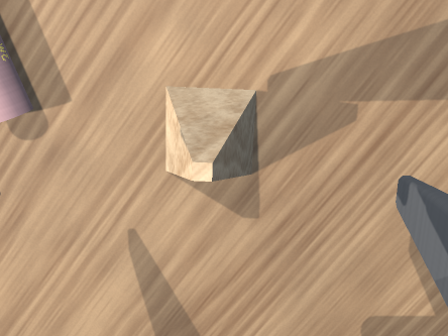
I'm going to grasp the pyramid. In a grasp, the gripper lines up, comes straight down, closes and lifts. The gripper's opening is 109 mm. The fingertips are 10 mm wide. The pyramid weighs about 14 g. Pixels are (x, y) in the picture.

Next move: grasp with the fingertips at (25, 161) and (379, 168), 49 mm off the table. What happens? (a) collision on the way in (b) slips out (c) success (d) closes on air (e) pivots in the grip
d
